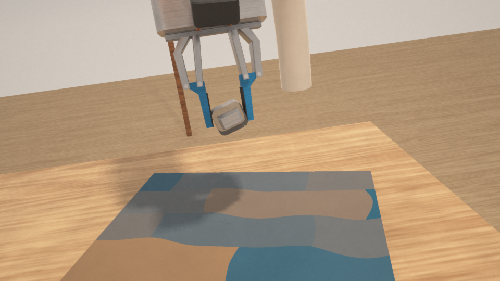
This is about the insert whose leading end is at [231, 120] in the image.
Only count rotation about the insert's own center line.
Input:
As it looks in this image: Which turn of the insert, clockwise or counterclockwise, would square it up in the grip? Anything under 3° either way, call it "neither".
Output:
Clockwise

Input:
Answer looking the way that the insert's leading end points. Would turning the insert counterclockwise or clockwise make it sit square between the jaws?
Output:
Counterclockwise

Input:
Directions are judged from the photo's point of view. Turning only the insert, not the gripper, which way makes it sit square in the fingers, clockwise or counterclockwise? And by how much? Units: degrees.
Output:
Clockwise, 16°

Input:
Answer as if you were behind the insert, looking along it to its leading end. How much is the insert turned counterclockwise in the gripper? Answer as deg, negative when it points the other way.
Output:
-16
